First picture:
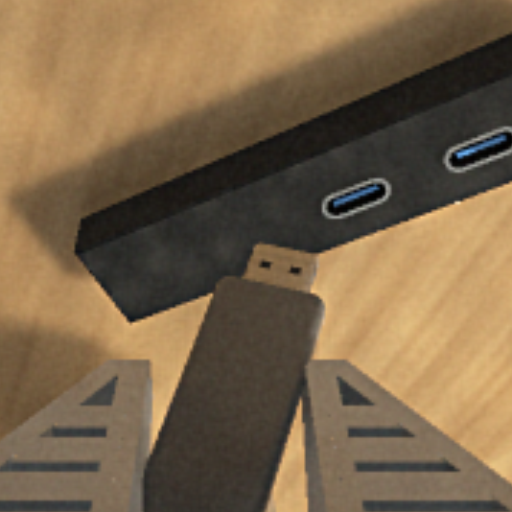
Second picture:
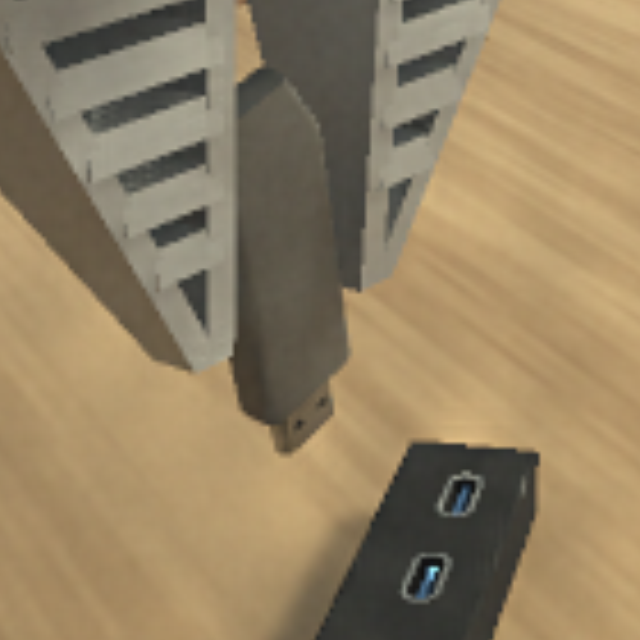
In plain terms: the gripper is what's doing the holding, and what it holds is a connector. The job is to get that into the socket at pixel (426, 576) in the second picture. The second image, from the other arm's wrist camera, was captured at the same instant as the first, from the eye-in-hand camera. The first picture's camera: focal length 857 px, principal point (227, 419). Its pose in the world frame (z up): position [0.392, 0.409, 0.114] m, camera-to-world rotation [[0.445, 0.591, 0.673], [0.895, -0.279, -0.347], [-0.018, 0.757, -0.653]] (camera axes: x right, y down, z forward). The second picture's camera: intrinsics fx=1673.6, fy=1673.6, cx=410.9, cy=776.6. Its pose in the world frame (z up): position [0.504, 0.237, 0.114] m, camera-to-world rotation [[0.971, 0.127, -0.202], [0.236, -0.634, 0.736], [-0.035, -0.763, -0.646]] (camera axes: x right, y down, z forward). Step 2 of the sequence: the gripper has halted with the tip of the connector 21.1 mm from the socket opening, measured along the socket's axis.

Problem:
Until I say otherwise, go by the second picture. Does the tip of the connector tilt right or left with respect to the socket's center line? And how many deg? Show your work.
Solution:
Tip at (305, 430)
30 mm back along its center line: (262, 196)
If it were straight, that would be at (280, 138)
The difference has a component of 17.9 px left
At about 11.1 px/mm, that's 17.9 / 11.1 = 1.6 mm
Its tail end leans asin(1.6 / 30) = 3° that way, so its tip points right
Final answer: right, 3°
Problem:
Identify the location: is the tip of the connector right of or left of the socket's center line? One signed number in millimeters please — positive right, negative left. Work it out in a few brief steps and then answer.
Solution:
Tip at (305, 430), socket at (426, 576)
Gap along the axis ≈ 21.1 mm
Pushed straight in, it lands at (319, 599)
Its miss has a component of 107.9 px left
Scale that way ≈ 8.88 px/mm
Offset = 107.9 / 8.88 = 12.2 mm
Final answer: -12.2
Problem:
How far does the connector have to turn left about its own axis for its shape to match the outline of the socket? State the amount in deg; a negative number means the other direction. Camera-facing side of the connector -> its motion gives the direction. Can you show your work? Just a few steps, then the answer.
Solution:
Across its tip, its midline runs from (279, 455) to (330, 406)
Matched to the socket, that would run from (295, 460) to (314, 401)
So it's rolled about 26° left
Final answer: -26
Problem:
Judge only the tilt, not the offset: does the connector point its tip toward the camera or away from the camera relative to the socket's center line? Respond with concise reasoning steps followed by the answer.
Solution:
If it were straight, the connector would be seen about 62° from end-on
It's seen about 43° from end-on
Its tail end leans 62 - 43 = 19° toward the camera, so its tip points away from the camera
Final answer: away
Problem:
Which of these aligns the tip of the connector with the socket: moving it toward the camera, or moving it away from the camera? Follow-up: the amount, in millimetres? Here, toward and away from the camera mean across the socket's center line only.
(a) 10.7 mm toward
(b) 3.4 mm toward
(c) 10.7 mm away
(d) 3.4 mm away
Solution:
d
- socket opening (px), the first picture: (355, 198)
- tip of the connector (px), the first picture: (287, 254)
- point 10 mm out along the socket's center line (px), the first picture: (361, 242)
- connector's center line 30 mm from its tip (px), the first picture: (214, 464)
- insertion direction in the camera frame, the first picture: [0.02, -0.76, 0.65]
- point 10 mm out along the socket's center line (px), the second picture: (423, 500)
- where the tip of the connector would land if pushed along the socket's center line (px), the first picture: (282, 157)
